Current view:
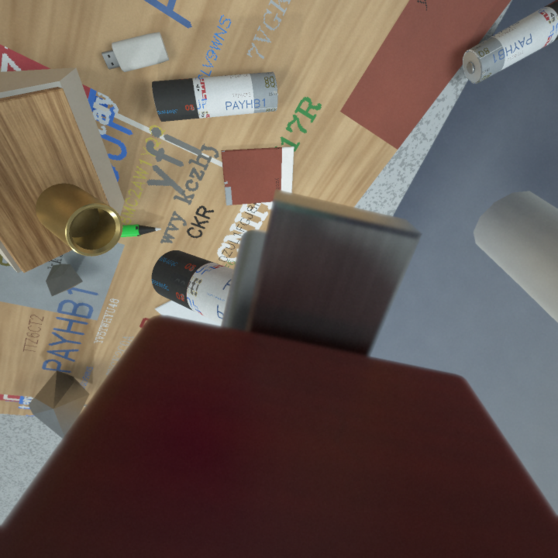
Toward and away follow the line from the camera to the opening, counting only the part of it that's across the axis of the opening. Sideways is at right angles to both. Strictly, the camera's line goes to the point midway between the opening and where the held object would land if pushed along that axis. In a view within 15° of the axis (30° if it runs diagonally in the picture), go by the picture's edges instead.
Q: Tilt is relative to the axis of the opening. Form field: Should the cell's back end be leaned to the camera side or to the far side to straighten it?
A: The back end should be leaned 6° to the far side.

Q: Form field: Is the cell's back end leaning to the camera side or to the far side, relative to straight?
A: The back end leans 6° to the camera side.

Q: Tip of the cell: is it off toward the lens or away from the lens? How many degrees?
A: Away from the lens, 6°

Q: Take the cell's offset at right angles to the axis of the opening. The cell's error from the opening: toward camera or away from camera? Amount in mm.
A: Away from camera, 5.0 mm.

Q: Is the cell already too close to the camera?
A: No

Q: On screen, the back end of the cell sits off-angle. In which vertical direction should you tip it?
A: Down

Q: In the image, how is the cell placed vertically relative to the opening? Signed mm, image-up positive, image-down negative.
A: +3.9 mm

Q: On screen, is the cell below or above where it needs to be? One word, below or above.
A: above

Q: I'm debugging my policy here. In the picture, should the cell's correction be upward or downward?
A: Downward
